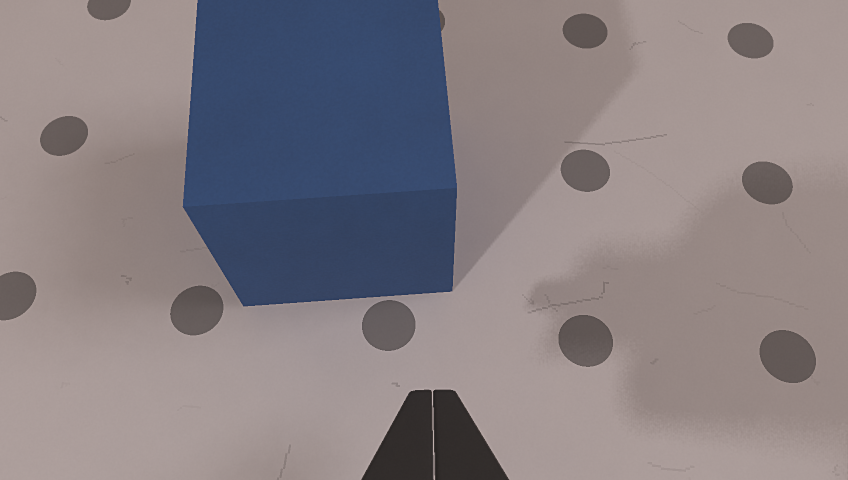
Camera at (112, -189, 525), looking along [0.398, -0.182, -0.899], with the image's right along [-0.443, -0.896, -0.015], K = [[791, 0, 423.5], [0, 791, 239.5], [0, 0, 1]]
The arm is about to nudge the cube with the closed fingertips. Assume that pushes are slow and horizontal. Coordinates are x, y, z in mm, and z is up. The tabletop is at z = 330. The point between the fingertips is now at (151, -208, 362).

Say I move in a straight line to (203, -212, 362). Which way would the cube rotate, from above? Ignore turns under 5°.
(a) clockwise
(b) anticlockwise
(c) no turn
c
